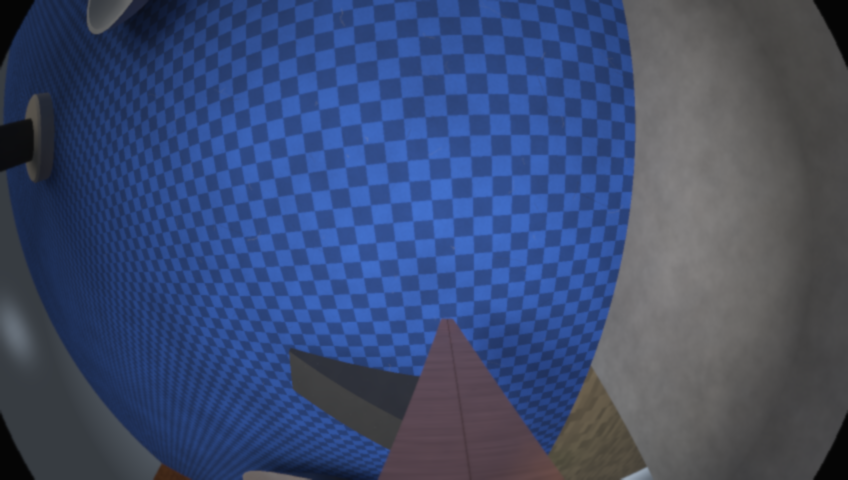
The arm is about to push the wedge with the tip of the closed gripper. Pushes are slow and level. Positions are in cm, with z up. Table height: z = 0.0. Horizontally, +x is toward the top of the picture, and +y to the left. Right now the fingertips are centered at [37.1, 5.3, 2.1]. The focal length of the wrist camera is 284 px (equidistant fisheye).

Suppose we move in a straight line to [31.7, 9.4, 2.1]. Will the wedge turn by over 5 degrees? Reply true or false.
true

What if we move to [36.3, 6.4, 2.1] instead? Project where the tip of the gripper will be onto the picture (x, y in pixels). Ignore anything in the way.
[418, 341]
